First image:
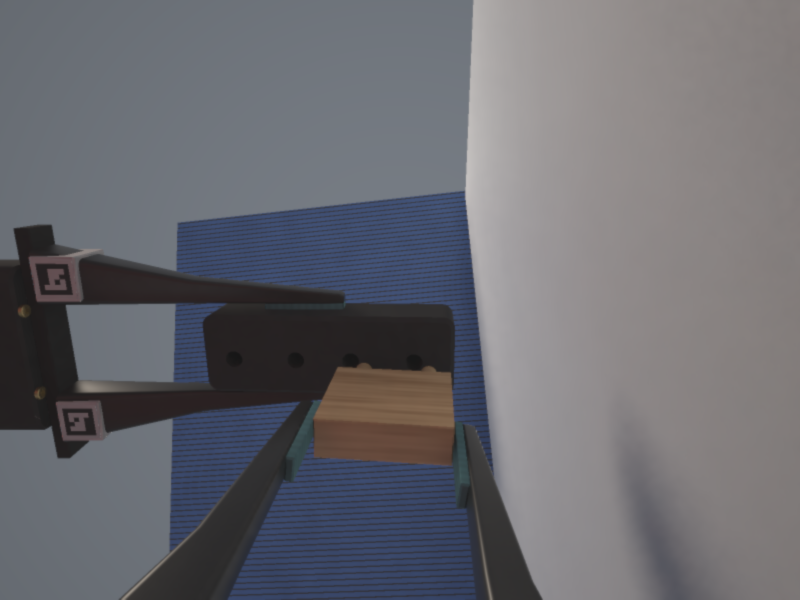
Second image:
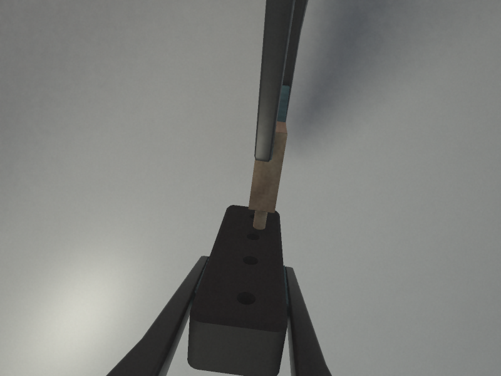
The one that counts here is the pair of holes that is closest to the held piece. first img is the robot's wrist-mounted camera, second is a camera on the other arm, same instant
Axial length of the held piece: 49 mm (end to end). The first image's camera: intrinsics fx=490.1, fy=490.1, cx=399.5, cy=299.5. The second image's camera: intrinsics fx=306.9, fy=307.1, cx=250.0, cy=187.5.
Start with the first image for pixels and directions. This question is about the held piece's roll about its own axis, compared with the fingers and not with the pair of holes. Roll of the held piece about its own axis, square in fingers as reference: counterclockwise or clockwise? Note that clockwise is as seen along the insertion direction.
Counterclockwise
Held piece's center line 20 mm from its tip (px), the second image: (265, 182)

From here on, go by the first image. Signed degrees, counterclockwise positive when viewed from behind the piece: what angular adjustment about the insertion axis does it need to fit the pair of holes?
+2

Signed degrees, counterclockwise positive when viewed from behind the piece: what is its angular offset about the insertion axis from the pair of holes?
-2
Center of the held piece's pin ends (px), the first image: (396, 371)
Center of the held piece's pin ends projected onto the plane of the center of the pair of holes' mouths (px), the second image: (259, 222)
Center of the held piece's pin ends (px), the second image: (260, 217)
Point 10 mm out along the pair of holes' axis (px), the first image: (379, 372)

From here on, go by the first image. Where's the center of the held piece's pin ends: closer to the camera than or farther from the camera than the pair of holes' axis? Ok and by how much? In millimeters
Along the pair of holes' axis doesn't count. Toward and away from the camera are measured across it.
1.5 mm farther
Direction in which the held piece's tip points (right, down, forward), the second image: [-0.12, 0.94, 0.33]
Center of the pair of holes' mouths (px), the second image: (254, 226)

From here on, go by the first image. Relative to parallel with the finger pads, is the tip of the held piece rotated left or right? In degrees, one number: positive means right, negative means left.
1
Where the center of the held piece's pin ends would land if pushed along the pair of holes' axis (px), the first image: (396, 368)

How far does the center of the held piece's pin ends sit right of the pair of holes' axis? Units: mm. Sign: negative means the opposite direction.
6.0

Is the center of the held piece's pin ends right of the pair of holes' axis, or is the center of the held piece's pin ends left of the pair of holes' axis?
Right
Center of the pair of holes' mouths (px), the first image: (382, 361)
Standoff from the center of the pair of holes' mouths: 2.7 mm
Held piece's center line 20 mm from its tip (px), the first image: (391, 395)
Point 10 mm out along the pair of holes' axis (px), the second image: (256, 208)
